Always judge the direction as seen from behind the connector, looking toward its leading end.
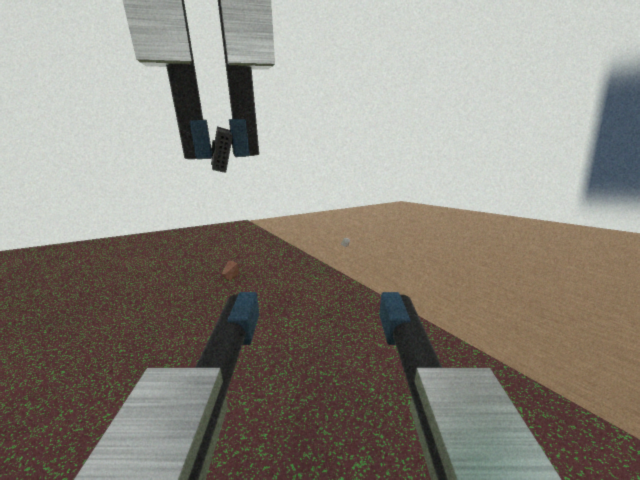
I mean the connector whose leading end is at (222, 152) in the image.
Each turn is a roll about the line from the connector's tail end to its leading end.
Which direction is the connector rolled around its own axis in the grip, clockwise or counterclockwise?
counterclockwise
